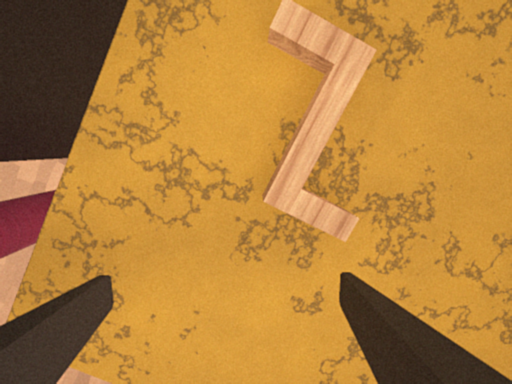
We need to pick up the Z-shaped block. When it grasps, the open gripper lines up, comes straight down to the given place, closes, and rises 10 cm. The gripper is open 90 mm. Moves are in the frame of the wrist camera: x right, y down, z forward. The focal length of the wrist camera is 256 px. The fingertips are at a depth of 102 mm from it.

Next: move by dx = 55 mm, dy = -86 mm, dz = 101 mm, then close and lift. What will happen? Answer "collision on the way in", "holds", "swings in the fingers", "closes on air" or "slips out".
holds
